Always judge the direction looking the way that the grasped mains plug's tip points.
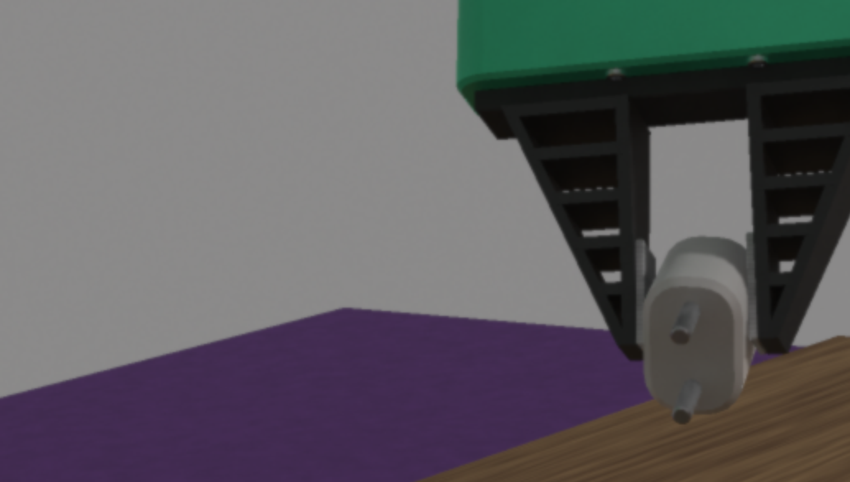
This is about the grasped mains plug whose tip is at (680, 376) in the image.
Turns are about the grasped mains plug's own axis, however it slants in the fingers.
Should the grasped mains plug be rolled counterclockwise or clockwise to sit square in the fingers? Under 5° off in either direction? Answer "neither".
Clockwise
